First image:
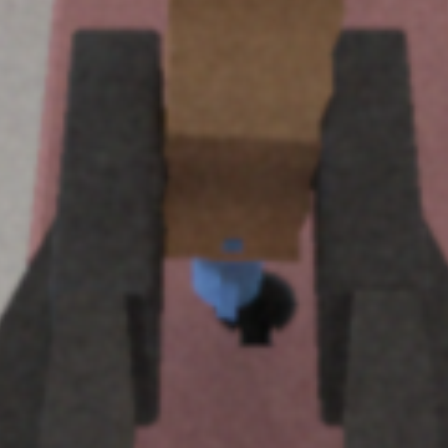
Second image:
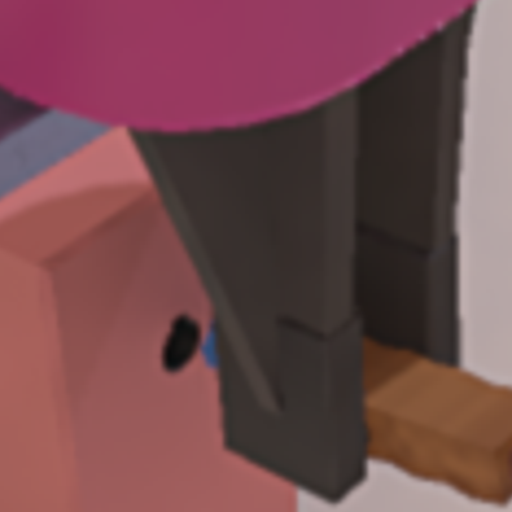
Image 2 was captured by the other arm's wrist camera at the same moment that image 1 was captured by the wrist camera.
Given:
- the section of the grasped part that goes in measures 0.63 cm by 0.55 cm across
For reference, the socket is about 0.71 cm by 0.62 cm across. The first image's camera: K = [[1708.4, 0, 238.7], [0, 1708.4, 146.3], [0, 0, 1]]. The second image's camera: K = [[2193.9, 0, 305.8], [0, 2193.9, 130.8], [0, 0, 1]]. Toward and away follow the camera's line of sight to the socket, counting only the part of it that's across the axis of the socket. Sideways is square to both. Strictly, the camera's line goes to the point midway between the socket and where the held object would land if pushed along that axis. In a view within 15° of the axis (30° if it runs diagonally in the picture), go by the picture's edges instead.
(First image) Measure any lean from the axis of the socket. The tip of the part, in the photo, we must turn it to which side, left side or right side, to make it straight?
right
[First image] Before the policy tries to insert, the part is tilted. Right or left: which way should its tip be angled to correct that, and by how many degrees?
Right, 3 degrees
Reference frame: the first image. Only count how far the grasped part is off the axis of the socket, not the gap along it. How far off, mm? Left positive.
2.4 mm
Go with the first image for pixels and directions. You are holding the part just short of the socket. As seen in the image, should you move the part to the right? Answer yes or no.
Yes
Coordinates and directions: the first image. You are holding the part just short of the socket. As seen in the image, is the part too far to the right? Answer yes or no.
No
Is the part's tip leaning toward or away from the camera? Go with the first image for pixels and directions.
It's leaning away from the camera.
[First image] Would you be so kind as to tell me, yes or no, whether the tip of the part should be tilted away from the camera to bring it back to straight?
No
